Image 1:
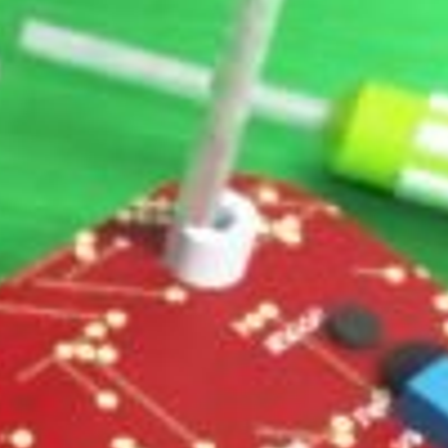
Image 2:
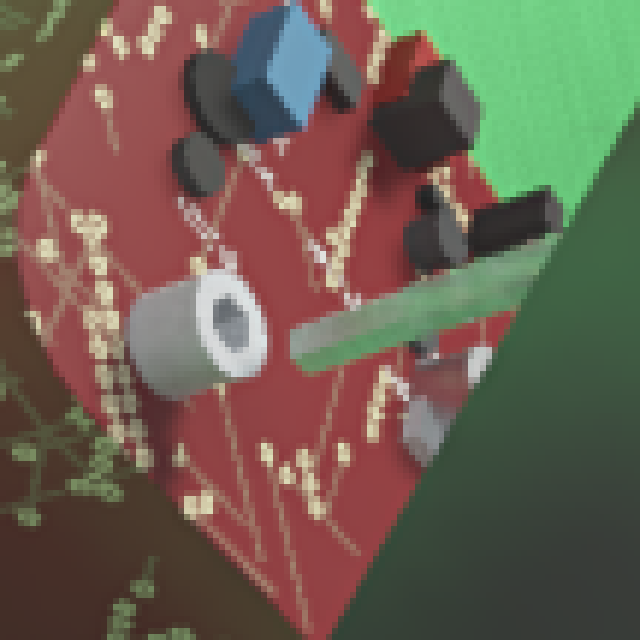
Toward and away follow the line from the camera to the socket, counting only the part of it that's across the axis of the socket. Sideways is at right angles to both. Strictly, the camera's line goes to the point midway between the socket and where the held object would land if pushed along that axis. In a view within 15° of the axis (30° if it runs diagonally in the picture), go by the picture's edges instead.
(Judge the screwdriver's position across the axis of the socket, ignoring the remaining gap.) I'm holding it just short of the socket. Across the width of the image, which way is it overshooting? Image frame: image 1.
To the left.
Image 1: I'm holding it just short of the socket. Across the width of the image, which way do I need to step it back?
To the right.
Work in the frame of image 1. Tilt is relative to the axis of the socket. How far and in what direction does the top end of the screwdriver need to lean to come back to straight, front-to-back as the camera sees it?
4° toward the camera
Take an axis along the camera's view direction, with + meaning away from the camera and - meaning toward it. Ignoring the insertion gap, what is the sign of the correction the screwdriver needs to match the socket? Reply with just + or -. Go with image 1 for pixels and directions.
+
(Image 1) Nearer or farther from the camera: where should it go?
farther
